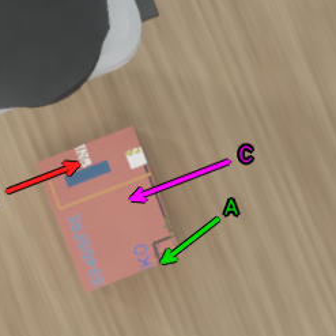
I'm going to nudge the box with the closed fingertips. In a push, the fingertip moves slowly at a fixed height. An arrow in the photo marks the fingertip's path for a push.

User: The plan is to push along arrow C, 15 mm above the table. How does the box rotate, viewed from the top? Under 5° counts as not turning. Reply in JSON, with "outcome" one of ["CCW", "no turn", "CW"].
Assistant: {"outcome": "no turn"}

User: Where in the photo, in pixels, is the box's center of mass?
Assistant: [110, 208]

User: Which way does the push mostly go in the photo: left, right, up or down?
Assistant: left

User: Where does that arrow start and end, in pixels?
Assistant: From [228, 161] to [132, 198]
